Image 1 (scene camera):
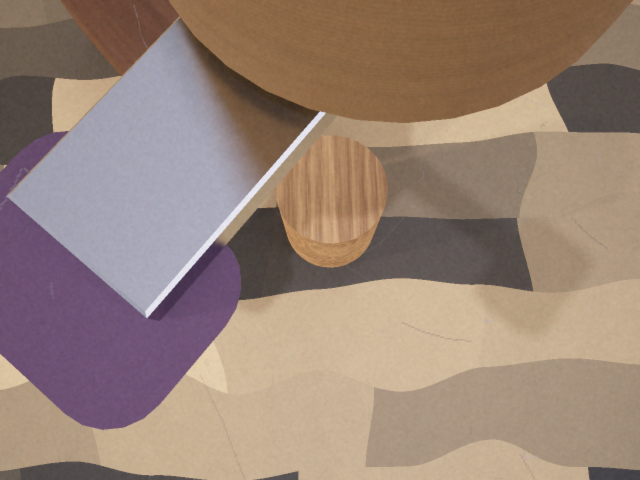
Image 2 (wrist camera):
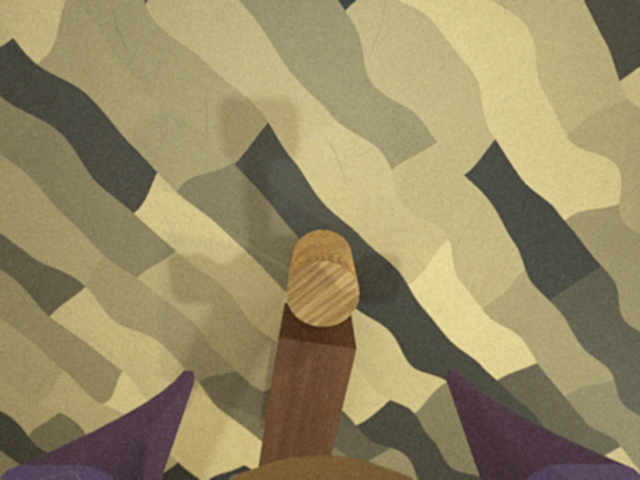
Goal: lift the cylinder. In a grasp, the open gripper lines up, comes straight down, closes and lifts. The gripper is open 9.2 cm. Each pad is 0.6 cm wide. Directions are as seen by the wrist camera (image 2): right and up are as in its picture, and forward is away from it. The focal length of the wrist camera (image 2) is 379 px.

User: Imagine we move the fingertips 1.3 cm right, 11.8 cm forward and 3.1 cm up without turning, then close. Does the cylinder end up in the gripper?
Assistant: Yes

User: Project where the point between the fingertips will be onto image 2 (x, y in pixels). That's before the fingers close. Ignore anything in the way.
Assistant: (339, 267)

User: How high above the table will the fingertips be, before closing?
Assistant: 0.8 cm

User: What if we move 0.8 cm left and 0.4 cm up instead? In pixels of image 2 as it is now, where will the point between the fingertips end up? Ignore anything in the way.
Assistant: (299, 365)

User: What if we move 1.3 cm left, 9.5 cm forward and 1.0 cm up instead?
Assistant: (298, 303)

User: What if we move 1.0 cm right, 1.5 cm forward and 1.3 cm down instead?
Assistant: (344, 393)

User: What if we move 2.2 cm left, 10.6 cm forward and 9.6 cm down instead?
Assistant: (286, 465)
